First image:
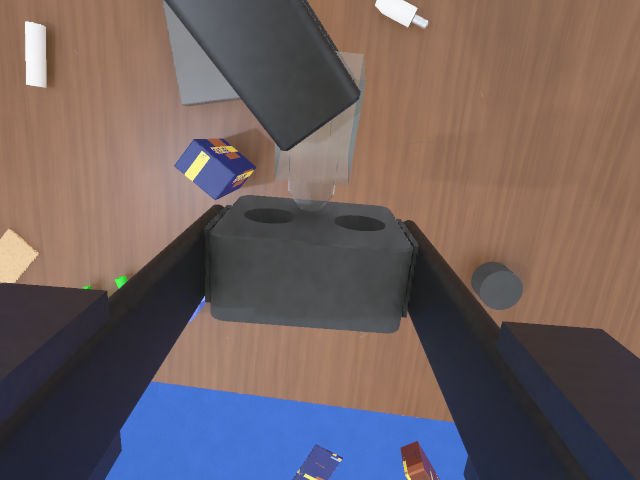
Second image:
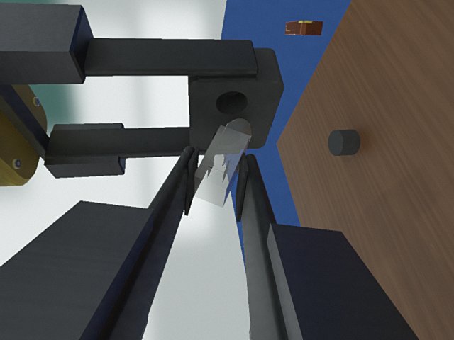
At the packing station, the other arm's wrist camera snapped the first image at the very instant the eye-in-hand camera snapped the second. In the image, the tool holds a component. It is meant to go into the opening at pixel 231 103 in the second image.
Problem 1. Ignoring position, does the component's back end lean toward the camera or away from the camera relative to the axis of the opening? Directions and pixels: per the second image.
Toward
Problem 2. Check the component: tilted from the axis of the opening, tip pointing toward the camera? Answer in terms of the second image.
No
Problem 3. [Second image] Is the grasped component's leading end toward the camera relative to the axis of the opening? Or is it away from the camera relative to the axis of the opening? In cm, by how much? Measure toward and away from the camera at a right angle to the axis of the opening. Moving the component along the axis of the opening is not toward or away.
1.3 cm away
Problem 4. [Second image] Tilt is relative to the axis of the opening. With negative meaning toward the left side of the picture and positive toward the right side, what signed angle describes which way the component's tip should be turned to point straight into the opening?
-26°
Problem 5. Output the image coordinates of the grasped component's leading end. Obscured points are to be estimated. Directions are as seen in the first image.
(310, 201)
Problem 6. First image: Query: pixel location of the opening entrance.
(270, 215)
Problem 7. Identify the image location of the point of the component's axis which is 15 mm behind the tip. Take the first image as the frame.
(313, 162)
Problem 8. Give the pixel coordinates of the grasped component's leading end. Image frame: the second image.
(242, 124)
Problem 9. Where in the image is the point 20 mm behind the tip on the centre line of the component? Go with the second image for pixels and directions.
(228, 152)
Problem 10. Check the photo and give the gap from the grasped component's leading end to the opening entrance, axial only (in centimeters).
0.4
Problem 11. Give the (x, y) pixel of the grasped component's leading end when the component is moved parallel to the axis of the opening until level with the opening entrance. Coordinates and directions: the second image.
(241, 119)
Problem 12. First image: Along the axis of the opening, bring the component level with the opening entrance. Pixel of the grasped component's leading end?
(309, 213)
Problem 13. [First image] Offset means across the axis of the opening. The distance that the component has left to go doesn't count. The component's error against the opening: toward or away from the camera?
Away
